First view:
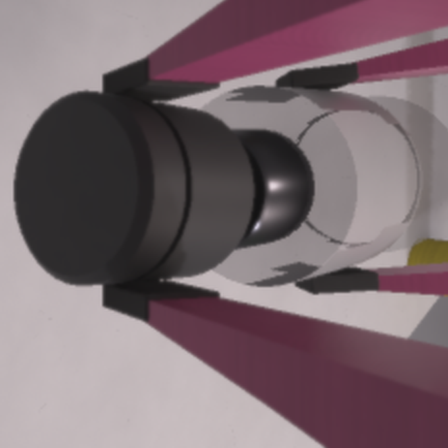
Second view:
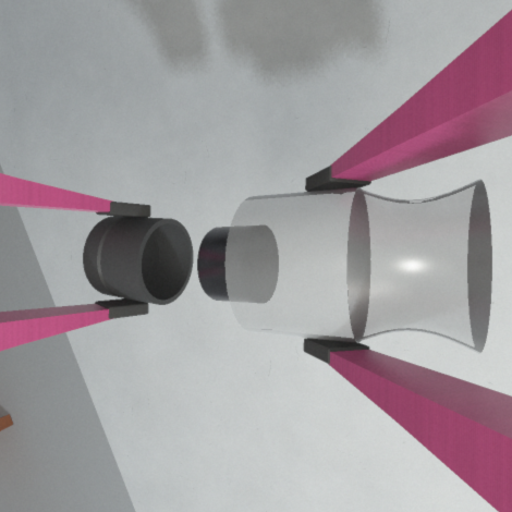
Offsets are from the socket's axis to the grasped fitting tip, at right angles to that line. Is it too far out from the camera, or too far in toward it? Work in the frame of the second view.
Too far out from the camera, 5.2 mm.

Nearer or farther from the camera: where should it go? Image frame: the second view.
nearer

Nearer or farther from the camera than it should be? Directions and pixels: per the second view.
farther

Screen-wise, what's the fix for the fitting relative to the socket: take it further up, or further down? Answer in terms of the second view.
Take it further down on the screen.

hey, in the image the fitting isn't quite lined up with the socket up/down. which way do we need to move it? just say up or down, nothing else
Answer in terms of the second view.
down

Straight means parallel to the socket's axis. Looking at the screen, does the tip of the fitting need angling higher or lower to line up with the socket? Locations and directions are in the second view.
Higher
